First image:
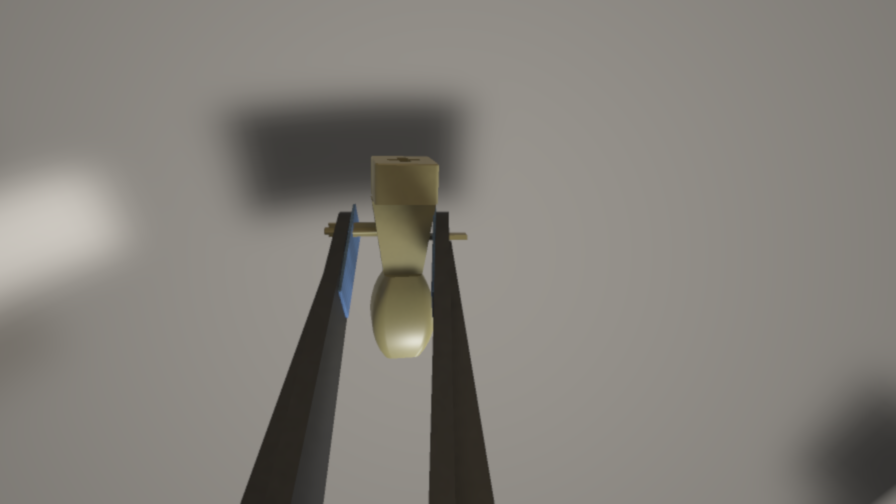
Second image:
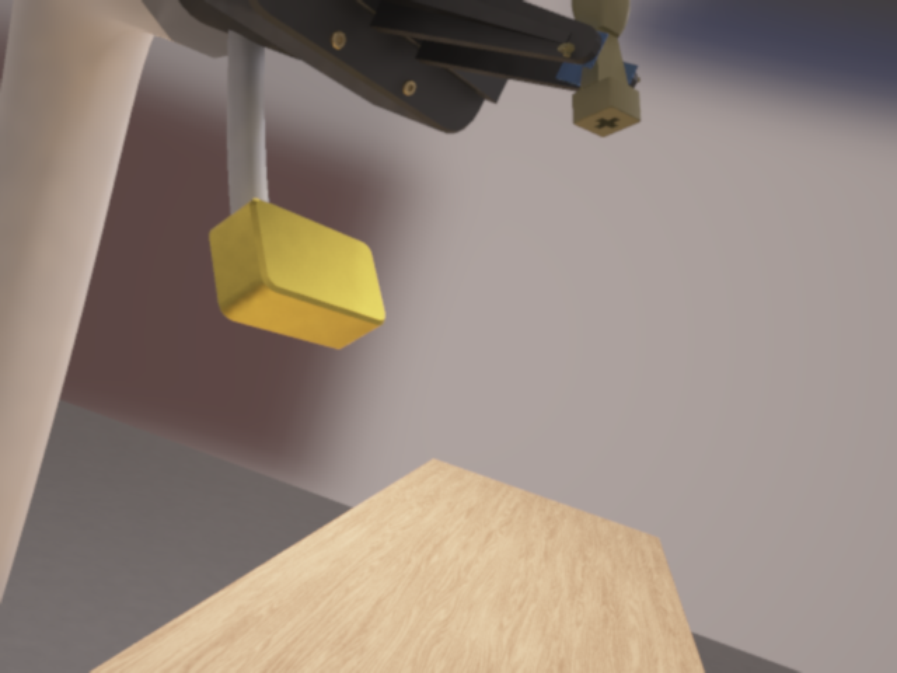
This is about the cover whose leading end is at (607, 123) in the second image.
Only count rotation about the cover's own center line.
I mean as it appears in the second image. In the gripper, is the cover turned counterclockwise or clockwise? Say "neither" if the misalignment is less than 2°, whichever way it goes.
Counterclockwise

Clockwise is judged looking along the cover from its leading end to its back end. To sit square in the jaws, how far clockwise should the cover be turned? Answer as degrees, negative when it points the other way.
12

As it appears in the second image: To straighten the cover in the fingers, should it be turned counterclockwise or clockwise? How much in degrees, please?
Clockwise, 12°

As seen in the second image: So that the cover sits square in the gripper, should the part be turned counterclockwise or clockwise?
Clockwise
